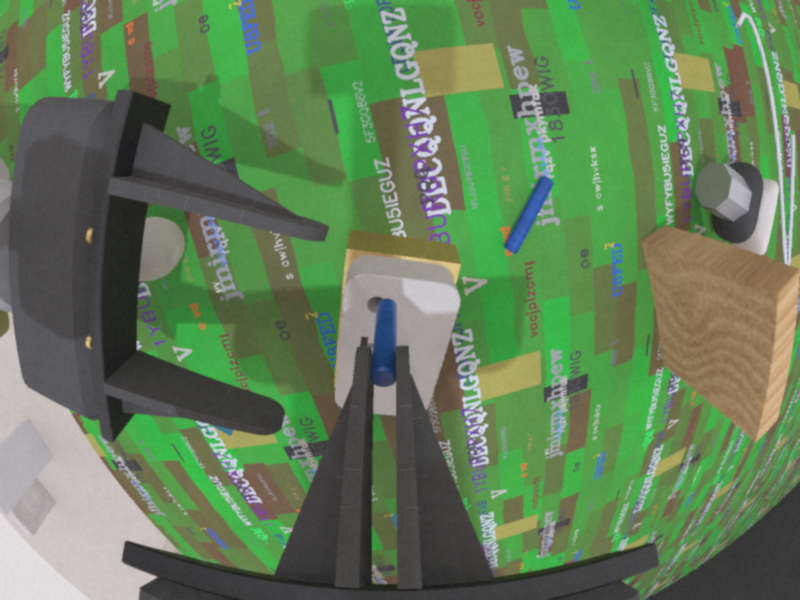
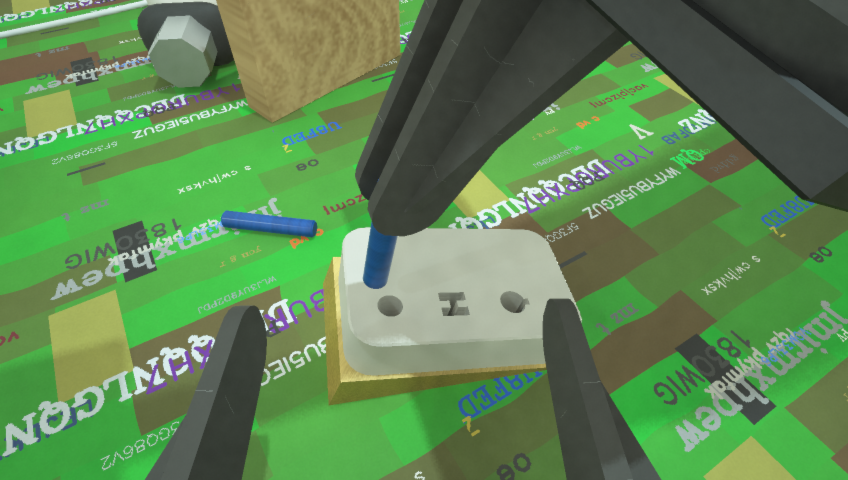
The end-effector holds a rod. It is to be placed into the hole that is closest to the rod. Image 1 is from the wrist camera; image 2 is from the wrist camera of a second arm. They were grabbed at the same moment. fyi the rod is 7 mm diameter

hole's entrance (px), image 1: (376, 305)
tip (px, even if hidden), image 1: (387, 306)
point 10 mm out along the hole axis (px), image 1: (376, 319)
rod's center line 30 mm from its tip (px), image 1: (384, 359)
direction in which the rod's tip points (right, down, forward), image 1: [0.00, -0.48, 0.88]
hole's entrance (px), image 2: (390, 305)
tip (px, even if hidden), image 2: (374, 279)
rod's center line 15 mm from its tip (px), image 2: (381, 246)
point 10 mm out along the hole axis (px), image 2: (395, 285)
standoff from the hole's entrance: 9 mm
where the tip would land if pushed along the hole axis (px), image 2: (371, 297)
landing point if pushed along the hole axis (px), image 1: (386, 294)
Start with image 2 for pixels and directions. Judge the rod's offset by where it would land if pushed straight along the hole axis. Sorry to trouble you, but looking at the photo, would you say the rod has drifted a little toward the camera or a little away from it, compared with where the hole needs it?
away
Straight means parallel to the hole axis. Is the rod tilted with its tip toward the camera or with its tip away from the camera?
It's tilted 3° with its tip away from the camera.
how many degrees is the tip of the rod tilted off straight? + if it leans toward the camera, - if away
-3°
